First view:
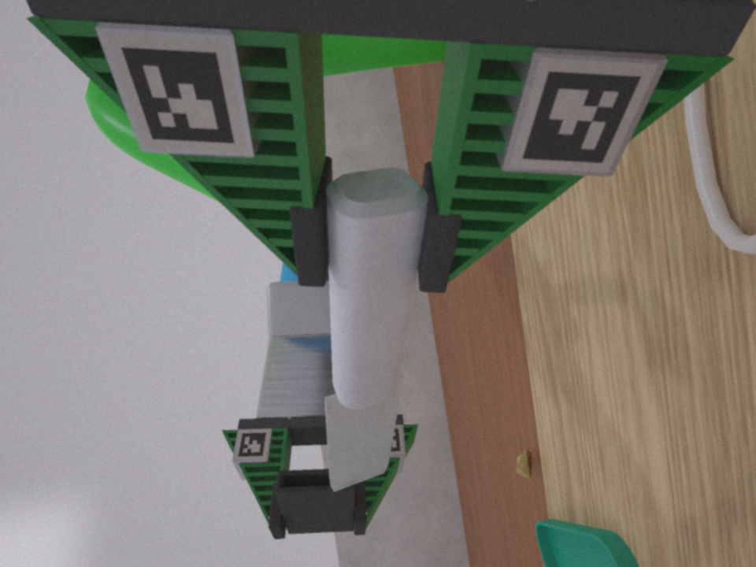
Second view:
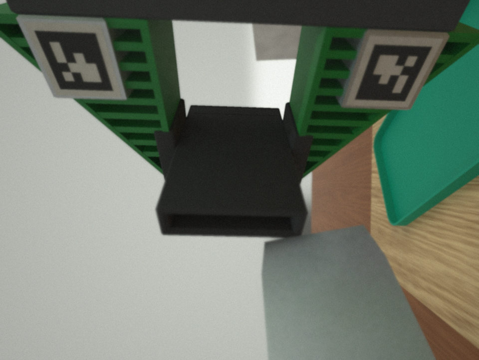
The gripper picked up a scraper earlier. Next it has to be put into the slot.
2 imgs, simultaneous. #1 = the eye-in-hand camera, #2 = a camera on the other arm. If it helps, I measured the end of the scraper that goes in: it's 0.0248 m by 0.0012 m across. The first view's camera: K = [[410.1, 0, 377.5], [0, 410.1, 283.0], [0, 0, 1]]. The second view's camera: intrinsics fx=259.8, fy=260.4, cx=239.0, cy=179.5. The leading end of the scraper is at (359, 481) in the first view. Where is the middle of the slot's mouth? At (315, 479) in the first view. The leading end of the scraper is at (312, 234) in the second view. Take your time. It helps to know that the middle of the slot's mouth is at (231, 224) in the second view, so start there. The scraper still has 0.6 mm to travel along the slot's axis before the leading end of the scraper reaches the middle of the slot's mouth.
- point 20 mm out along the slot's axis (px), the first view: (312, 457)
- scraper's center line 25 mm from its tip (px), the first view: (360, 456)
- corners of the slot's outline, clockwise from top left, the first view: (282, 475), (349, 472), (349, 484), (281, 486)
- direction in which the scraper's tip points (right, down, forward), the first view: [-0.06, 0.72, 0.69]
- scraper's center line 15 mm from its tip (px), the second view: (330, 301)
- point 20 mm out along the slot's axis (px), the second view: (229, 319)
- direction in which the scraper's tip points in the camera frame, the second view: [-0.01, -0.67, 0.74]
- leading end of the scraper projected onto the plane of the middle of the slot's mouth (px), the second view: (311, 232)
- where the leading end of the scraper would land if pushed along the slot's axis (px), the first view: (359, 482)
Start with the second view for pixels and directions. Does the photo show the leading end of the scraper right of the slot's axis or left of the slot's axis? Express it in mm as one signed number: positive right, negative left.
17.7
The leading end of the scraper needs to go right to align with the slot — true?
no
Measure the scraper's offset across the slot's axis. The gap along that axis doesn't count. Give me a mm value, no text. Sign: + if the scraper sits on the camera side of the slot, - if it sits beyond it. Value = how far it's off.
-5.4
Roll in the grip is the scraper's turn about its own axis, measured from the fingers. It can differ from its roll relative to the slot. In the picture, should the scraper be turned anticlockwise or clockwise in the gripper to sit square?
clockwise
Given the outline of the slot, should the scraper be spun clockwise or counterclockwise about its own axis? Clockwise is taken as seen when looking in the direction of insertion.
clockwise
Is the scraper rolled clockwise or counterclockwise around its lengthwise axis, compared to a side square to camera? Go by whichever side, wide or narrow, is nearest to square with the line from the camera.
clockwise
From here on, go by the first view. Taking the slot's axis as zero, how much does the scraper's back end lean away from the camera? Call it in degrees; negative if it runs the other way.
-2
